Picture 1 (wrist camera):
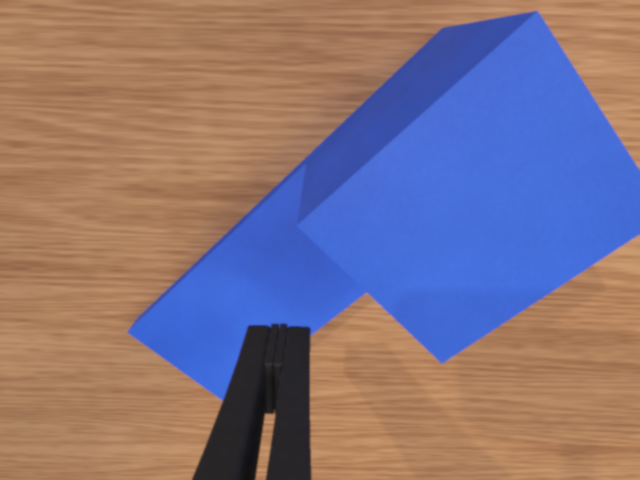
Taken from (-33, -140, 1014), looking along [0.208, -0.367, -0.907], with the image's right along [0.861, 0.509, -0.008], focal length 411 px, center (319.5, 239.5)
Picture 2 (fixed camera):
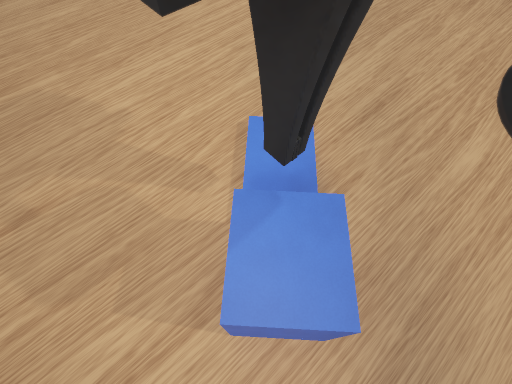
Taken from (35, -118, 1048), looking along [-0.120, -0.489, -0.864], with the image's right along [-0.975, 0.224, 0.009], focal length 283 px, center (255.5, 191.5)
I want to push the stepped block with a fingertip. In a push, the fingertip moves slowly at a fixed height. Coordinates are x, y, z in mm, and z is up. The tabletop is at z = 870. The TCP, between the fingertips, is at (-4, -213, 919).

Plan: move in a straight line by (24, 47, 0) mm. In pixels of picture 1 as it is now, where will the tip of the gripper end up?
(446, 260)

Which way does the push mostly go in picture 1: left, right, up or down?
right

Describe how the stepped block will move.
It slides, and turns counterclockwise by about 10° (seen from above).
